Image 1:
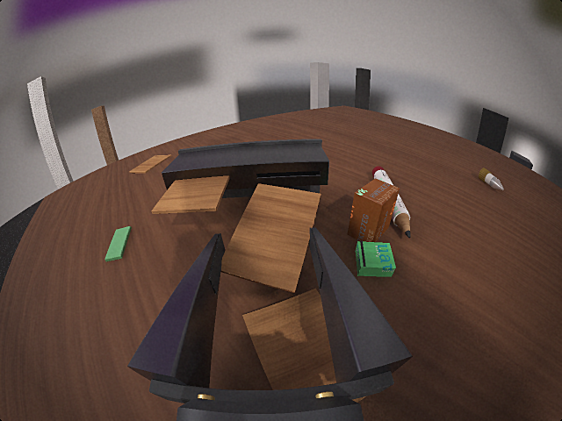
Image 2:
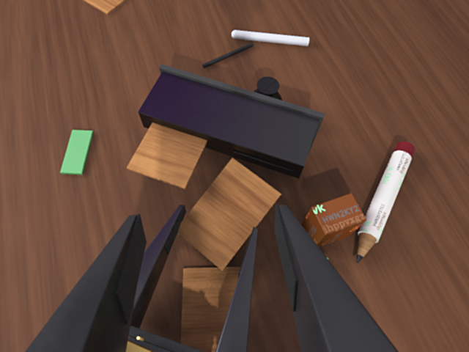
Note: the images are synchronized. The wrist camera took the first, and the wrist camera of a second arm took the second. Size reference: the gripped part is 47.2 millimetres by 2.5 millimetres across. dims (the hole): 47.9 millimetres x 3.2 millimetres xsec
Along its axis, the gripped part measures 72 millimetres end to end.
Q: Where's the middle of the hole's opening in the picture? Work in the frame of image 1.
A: (288, 174)

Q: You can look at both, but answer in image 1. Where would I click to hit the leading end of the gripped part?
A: (288, 189)

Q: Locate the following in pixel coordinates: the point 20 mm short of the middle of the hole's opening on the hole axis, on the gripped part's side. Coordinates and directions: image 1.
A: (290, 187)

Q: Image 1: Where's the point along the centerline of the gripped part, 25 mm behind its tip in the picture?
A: (278, 216)

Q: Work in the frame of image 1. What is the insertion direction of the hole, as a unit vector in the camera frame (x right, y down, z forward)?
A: [-0.02, -0.57, 0.82]

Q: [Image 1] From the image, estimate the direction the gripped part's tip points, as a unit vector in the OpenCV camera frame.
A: [0.29, -0.77, 0.57]

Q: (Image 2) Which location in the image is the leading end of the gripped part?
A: (256, 175)

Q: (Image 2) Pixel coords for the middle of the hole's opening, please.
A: (262, 160)

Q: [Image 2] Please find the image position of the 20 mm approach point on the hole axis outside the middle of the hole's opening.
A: (254, 182)

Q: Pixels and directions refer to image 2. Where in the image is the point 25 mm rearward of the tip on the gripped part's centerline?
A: (236, 201)

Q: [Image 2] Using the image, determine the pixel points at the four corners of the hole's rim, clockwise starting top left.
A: (233, 149), (293, 169), (292, 171), (233, 151)

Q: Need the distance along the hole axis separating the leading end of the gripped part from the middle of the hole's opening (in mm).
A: 10.8

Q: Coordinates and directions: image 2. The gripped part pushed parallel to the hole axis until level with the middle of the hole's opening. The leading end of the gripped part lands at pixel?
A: (261, 164)

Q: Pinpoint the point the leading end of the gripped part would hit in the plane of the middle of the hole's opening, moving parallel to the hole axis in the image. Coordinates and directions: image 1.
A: (288, 182)

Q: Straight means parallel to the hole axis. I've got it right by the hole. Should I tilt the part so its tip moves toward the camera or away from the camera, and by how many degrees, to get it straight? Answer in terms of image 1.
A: Tip away from the camera, 16°

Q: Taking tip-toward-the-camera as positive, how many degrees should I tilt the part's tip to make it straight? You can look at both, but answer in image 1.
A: -16 degrees

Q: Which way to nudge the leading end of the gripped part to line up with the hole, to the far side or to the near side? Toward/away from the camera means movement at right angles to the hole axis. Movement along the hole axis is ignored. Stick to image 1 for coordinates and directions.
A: Near side

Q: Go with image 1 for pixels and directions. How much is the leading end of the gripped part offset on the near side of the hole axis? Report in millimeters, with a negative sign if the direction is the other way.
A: -6.8

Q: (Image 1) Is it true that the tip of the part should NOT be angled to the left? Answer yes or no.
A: no

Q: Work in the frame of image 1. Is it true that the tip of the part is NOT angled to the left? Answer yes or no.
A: yes

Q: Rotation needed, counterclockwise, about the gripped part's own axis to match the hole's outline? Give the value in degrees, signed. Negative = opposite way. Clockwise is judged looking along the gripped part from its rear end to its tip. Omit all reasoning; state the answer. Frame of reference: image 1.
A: 0

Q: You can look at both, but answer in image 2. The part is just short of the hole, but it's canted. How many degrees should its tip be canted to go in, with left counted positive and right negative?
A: +17°
